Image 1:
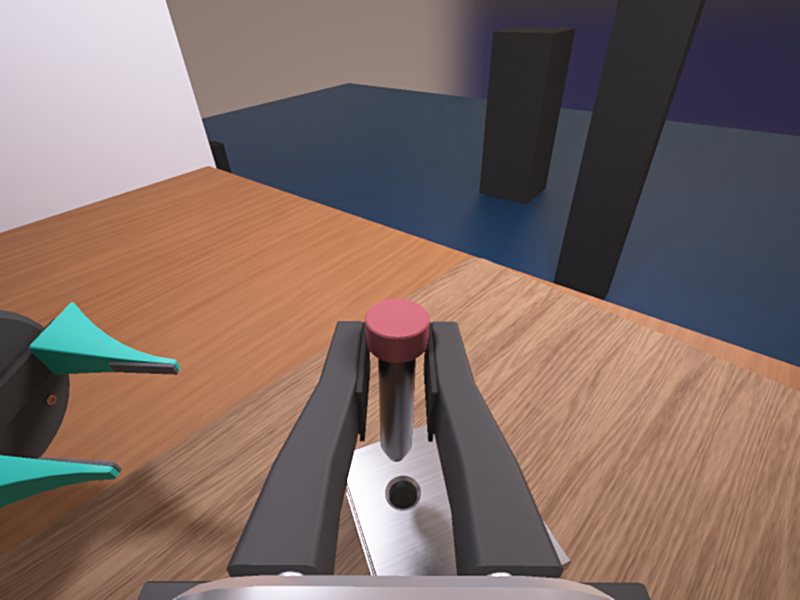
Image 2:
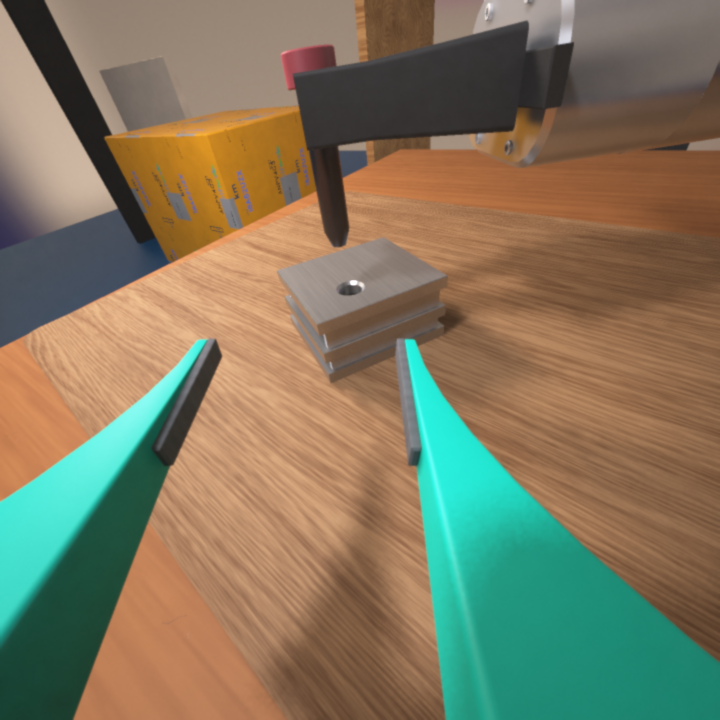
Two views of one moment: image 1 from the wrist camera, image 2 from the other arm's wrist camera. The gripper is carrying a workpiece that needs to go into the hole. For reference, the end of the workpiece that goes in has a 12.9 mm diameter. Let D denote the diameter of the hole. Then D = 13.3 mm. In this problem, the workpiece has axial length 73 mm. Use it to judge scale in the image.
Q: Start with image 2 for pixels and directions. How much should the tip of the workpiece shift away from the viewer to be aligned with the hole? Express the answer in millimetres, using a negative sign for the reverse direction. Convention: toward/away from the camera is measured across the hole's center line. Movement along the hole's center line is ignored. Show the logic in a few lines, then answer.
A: Image 2: bottom at (339, 244), hole at (350, 288)
Image 1: bottom at (396, 454), hole at (402, 492)
Let g be the gap along the axis, d the offset away from image 2's camera, and s the offset to the right in image 2
s ≈ -2.5 mm
In image 2 it looks 22.0 mm out along the axis: 0.87 g + 0.49 d = 22.0
In image 1 it looks -1.8 mm across the axis (right is positive): 1.0 d - 0.04 s = -1.8
Solving: g = 26.4 mm, d = -1.9 mm
Answer: +1.9
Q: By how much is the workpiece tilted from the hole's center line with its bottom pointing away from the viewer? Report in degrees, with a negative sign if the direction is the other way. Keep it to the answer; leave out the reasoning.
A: -2
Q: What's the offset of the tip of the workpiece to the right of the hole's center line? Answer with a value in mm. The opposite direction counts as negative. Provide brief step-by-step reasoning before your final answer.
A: Bottom at (339, 244), hole at (350, 288)
Gap along the axis ≈ 26.3 mm
Pushed straight in, it lands at (346, 290)
Its miss has a component of 4.4 px to the left
Scale that way ≈ 1.77 px/mm
Offset = 4.4 / 1.77 = 2.5 mm
Answer: -2.5
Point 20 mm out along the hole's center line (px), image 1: (401, 467)
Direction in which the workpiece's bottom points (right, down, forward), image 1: [-0.01, 0.81, 0.59]
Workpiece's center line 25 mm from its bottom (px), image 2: (330, 191)
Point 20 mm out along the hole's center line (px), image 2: (345, 254)
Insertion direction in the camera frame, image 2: [0.11, 0.73, 0.67]
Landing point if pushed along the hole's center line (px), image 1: (398, 487)
